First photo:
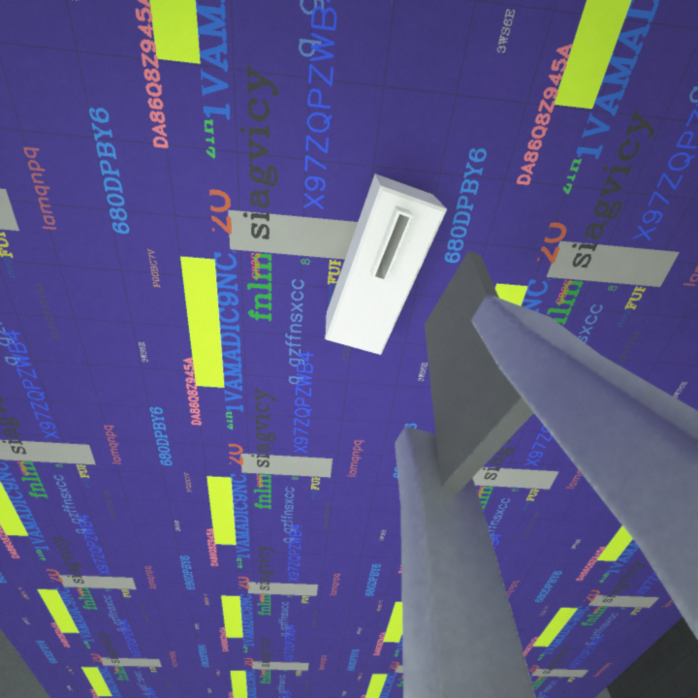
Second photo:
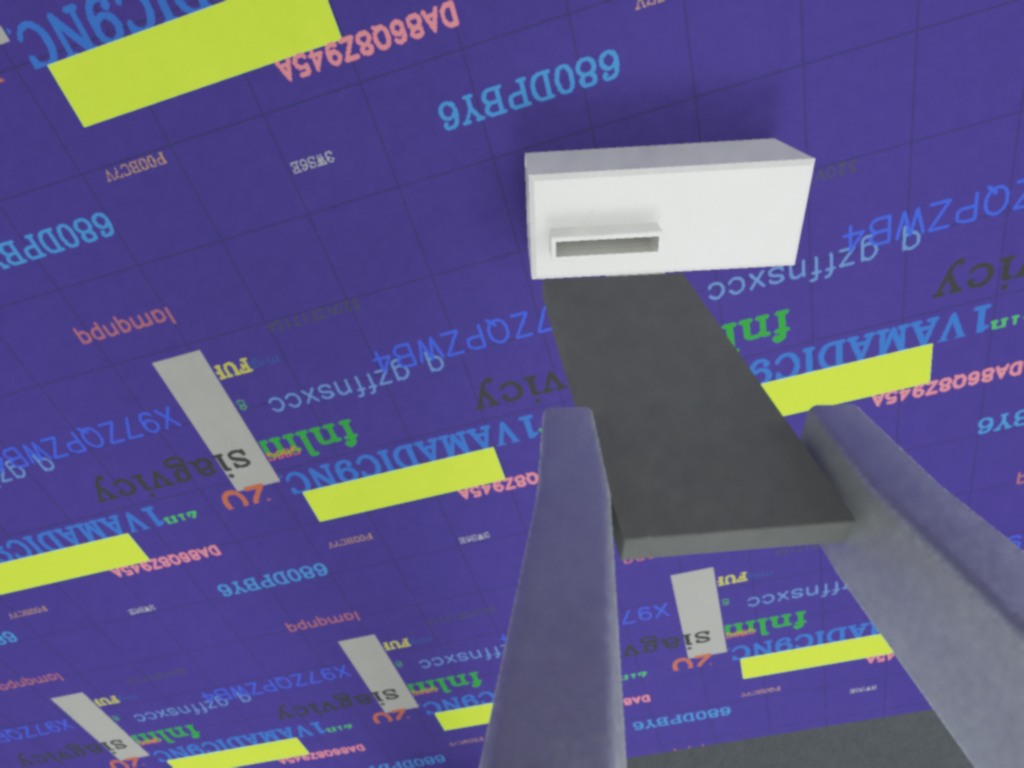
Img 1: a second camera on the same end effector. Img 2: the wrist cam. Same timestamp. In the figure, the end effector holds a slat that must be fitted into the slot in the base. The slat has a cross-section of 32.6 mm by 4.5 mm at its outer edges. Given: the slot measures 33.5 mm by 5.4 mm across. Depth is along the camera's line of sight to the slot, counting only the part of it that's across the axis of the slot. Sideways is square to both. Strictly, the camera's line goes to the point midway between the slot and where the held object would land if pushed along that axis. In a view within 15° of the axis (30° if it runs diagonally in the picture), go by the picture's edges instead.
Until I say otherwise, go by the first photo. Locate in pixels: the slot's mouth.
(391, 248)
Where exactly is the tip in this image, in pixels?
(450, 291)
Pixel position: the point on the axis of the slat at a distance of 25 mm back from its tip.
(459, 327)
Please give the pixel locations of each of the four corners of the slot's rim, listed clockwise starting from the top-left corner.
(399, 213), (409, 217), (384, 279), (374, 276)
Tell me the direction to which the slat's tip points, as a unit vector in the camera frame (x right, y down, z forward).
[0.11, -0.56, 0.82]
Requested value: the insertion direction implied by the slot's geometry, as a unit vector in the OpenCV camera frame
[-0.01, -0.53, 0.85]
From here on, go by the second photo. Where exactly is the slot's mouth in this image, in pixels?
(607, 246)
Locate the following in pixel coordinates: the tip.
(612, 284)
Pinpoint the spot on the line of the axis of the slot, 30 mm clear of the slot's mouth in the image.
(622, 282)
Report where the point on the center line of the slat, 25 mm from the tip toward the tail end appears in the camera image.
(641, 343)
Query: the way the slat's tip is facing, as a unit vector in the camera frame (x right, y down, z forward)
[-0.10, -0.60, 0.80]
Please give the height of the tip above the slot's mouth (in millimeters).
60.7
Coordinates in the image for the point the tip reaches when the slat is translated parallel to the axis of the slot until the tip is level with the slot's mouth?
(582, 209)
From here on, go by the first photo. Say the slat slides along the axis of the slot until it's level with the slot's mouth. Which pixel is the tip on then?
(421, 240)
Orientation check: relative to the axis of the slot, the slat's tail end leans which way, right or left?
Left
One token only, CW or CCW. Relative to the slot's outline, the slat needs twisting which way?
CCW
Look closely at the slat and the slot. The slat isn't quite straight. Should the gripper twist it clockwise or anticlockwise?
anticlockwise
